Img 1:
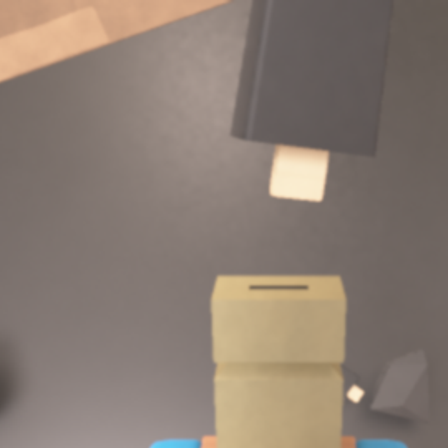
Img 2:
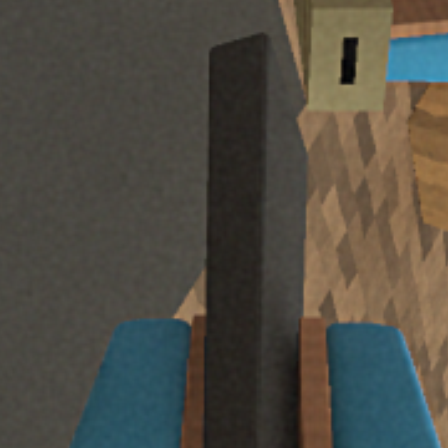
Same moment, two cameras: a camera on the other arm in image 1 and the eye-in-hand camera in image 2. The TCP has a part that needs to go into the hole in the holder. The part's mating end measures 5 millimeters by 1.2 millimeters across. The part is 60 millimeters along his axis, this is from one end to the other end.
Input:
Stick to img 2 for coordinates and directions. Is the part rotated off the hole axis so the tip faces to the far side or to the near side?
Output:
Far side
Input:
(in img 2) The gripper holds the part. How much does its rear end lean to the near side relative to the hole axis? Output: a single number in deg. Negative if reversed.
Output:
8
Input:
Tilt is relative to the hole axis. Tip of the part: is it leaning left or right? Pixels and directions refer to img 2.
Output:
Right.
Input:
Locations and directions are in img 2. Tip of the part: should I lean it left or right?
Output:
Left.
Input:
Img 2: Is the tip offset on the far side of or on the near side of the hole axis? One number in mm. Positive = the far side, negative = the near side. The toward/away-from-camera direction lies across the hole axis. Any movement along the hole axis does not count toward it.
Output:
-3
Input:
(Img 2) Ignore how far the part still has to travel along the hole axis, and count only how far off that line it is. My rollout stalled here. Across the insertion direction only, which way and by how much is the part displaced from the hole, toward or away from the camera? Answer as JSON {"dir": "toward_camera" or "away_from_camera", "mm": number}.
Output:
{"dir": "toward_camera", "mm": 3}
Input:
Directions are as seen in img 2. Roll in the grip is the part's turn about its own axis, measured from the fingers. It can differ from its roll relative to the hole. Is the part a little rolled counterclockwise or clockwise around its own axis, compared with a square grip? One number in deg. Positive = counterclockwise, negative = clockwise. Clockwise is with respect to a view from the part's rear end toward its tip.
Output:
18
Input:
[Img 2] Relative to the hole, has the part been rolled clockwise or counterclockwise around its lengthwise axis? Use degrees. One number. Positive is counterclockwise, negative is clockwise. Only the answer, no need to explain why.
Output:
18
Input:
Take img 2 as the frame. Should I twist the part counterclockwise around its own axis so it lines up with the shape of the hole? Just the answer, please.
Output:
No
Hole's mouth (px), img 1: [278, 287]
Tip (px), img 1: [295, 197]
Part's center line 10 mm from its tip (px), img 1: [311, 87]
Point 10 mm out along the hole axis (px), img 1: [278, 173]
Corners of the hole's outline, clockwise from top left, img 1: [249, 285], [308, 285], [308, 289], [248, 289]
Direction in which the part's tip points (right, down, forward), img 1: [-0.14, 0.92, 0.36]
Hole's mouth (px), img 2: [349, 61]
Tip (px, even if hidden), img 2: [260, 84]
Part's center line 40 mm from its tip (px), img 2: [254, 336]
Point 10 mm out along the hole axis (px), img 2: [359, 118]
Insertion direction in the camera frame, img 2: [-0.05, -0.69, 0.72]
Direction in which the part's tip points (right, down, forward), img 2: [0.00, -0.59, 0.81]
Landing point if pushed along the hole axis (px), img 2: [257, 47]
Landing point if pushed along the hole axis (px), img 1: [295, 263]
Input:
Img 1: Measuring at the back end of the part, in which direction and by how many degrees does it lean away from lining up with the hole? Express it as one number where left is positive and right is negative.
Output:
-8°
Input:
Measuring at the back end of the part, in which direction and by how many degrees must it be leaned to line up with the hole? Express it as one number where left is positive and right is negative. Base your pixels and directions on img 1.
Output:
+8°
